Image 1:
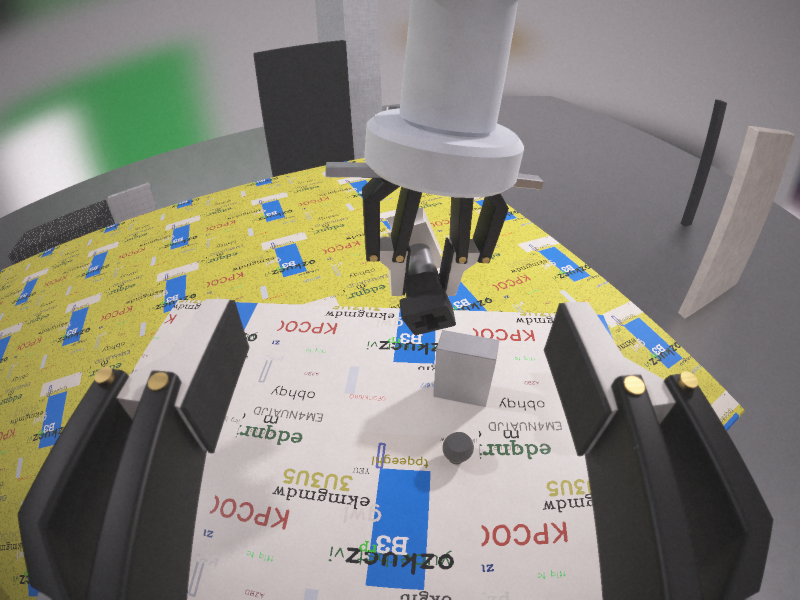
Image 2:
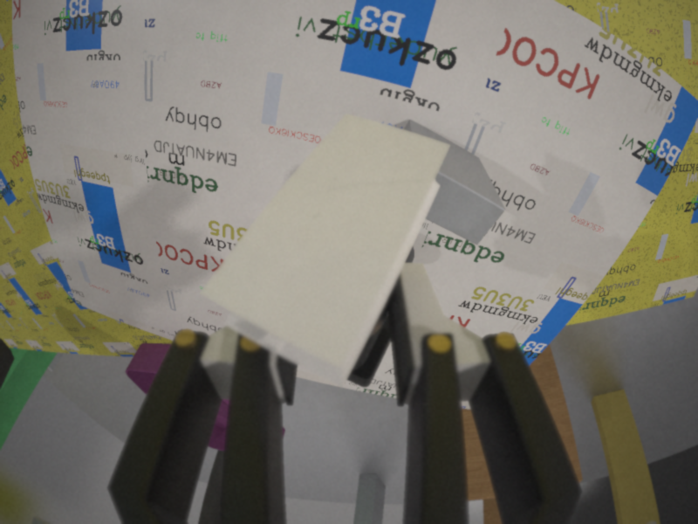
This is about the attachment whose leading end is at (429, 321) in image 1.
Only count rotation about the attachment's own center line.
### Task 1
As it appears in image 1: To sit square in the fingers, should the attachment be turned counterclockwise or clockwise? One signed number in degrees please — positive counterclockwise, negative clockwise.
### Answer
-26
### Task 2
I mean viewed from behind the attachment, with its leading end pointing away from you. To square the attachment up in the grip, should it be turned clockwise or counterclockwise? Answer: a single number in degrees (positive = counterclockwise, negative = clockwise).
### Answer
26
